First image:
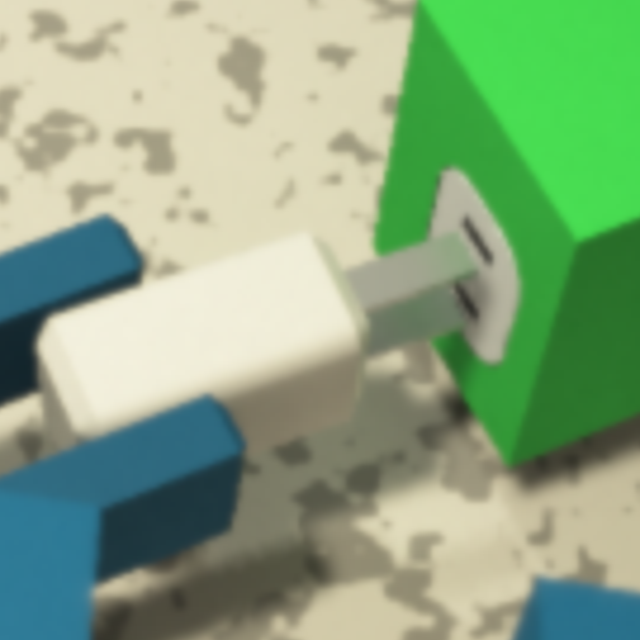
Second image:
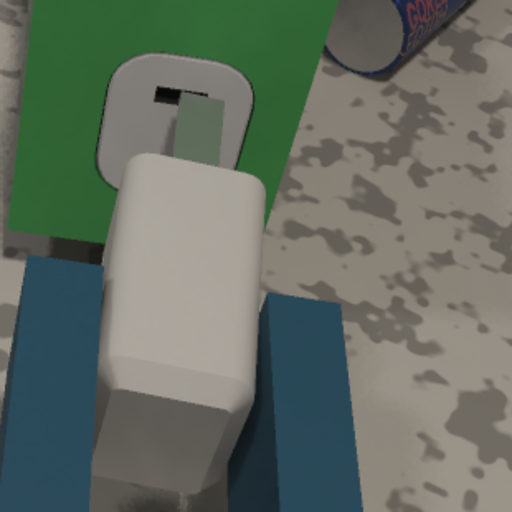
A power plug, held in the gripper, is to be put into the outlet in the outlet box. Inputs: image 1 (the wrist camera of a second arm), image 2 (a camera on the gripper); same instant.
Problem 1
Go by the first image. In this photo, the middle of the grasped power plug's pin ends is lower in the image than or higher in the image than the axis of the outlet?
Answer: lower
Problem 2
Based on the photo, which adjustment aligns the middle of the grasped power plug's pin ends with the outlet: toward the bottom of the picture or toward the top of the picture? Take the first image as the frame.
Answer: up
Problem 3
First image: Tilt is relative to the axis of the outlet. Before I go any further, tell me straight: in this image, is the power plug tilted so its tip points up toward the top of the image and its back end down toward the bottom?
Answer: No
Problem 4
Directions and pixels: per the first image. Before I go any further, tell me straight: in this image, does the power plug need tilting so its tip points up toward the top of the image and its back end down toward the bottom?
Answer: Yes
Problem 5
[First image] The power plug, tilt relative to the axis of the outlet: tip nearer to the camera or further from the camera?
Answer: nearer
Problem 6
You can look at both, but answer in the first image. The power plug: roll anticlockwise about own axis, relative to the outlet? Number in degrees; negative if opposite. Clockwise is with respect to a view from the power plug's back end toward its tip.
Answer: -1.6
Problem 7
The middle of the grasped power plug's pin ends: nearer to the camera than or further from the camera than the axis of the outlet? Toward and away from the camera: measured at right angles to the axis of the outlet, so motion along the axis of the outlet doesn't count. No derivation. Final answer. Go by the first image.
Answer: nearer
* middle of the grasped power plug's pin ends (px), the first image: (463, 279)
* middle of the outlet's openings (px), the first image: (470, 269)
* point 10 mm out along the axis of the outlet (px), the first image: (404, 295)
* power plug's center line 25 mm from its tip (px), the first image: (288, 340)
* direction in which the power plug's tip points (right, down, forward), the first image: [0.93, -0.35, 0.15]
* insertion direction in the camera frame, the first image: [0.90, -0.39, 0.21]
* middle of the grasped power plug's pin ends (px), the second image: (192, 132)
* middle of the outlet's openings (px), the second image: (172, 132)
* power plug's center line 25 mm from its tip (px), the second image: (178, 253)
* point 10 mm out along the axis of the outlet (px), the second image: (172, 176)
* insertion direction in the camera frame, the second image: [0.03, -0.76, 0.65]
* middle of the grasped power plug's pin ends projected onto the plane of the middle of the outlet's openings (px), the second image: (192, 120)
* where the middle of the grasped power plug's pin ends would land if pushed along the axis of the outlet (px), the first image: (482, 271)
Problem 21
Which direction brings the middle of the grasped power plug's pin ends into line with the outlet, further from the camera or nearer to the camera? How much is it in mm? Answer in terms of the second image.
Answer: 2 mm further
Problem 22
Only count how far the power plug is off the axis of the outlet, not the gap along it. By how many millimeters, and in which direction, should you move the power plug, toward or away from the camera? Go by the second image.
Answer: 2 mm away from the camera
